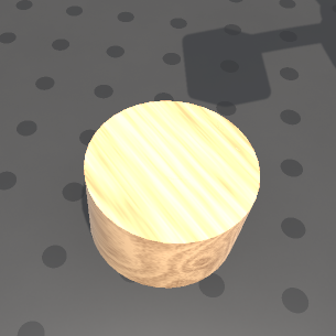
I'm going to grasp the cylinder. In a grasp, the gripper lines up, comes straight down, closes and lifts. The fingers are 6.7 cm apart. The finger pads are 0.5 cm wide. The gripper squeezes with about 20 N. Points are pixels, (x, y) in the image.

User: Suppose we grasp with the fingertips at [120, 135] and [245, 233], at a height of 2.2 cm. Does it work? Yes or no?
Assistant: Yes
